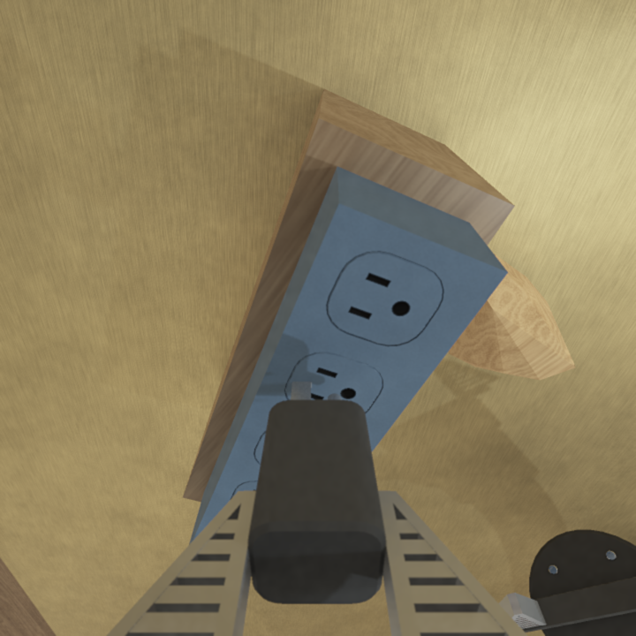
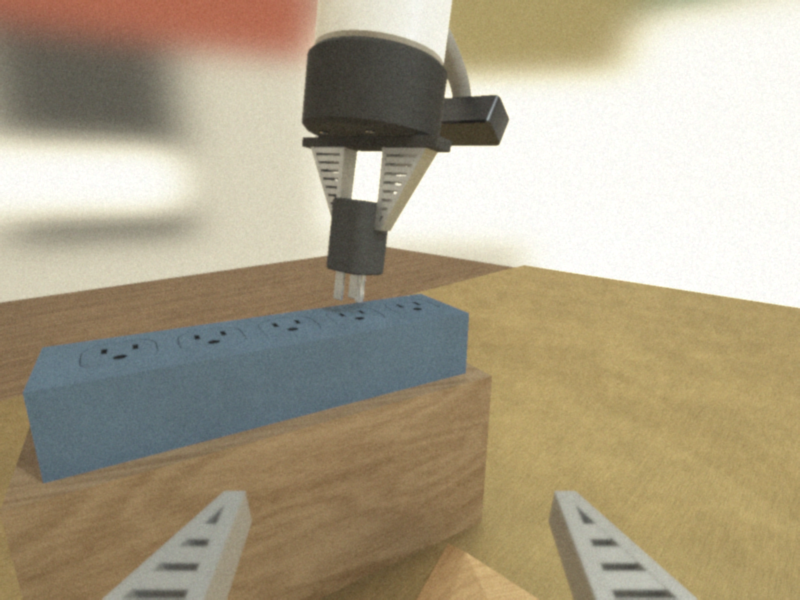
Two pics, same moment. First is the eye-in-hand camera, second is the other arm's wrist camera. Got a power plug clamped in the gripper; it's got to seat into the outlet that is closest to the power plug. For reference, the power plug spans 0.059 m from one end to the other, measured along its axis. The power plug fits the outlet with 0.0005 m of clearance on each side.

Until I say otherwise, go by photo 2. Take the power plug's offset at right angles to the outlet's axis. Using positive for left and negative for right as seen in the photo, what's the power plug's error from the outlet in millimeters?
+2.1 mm
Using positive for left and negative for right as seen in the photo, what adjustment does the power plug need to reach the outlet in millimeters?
-2.1 mm
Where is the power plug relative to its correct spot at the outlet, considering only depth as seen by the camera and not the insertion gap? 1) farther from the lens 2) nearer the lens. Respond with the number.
1
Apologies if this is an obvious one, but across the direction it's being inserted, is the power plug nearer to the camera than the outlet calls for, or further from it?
further
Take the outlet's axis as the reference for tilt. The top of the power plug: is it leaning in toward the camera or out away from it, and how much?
Out away from the camera, 5 degrees
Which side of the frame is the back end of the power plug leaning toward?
Right
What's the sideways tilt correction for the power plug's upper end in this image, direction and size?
Left, 7°
